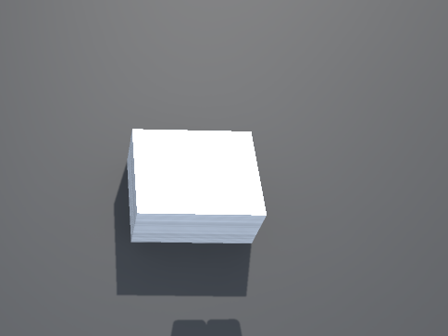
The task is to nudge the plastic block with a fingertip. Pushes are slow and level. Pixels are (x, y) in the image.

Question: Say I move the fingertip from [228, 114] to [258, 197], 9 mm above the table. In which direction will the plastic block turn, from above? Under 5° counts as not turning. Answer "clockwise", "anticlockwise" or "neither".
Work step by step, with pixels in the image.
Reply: In the image, it goes mostly down.
The center of mass is at [191, 186].
The push's line passes right of the center of mass.
Pushing down, right of the center of mass, turns it clockwise.
Answer: clockwise
